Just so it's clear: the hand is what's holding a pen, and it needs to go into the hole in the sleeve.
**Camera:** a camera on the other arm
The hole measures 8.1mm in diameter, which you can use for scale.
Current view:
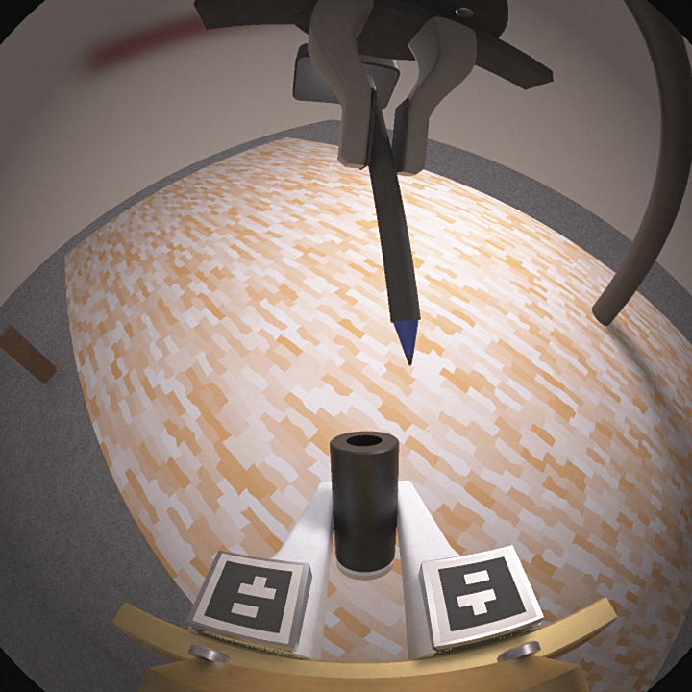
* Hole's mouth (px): (364, 440)
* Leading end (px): (410, 365)
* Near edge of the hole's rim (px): (362, 446)
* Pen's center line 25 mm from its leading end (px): (398, 265)
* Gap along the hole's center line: 16.1 mm
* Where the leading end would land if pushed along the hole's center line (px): (410, 428)
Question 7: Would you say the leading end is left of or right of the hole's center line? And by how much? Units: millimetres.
11.0 mm right
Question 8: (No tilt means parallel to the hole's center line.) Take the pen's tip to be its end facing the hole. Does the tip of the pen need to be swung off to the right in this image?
No.
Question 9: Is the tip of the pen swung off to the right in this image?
Yes.
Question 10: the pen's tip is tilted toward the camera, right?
no
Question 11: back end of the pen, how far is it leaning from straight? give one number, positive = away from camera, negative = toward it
-1.6°
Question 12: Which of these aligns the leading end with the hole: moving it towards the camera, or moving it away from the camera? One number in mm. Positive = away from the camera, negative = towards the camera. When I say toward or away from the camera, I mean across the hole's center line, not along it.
-8.6
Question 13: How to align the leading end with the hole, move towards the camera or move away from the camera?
Towards
